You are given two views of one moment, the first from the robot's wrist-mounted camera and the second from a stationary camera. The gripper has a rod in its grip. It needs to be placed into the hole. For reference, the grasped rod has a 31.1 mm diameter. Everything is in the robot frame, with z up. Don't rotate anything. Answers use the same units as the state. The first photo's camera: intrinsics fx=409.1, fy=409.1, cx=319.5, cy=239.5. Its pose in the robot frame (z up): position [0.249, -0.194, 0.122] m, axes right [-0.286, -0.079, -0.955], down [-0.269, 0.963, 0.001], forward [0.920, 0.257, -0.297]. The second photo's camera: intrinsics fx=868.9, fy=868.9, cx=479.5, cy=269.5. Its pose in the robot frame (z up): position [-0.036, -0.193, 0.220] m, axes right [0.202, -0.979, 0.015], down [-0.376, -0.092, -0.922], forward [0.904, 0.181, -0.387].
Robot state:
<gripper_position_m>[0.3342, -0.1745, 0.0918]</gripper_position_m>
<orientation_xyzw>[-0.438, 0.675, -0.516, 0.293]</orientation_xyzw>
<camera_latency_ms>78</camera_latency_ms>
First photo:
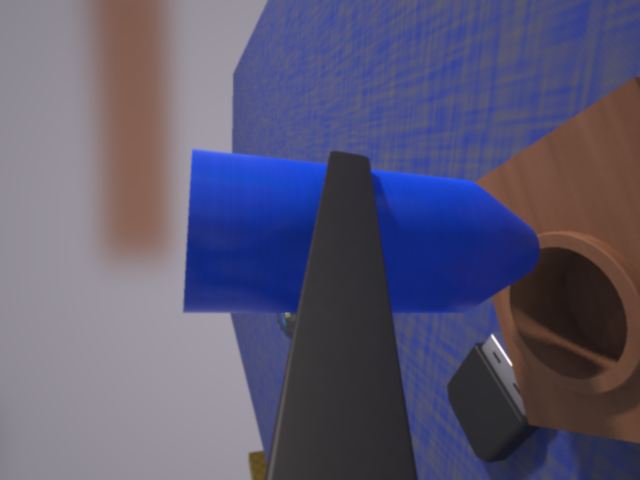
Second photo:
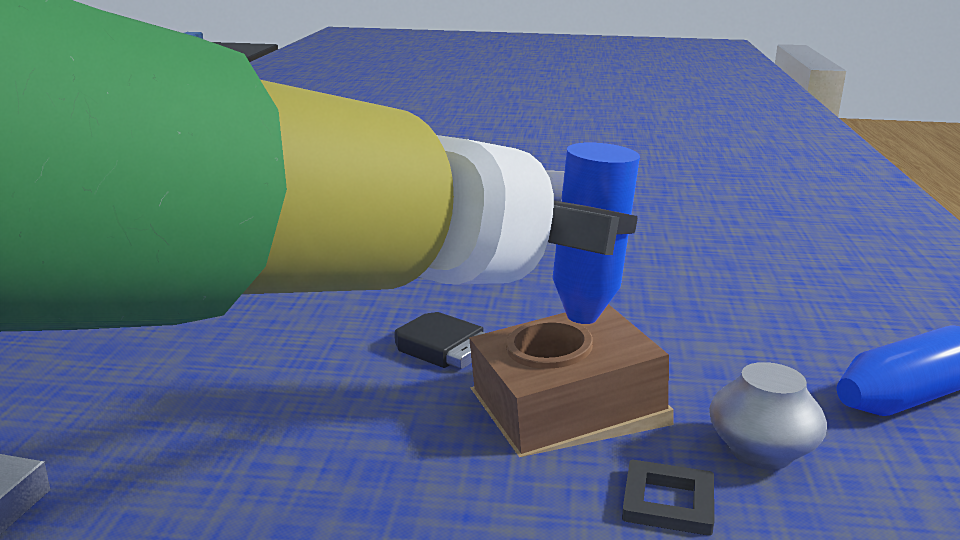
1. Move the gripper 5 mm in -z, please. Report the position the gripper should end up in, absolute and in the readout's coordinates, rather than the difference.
[0.3342, -0.1745, 0.0868]

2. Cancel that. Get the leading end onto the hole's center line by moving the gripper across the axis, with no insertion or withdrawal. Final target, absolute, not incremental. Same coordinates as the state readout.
[0.3259, -0.1601, 0.0900]
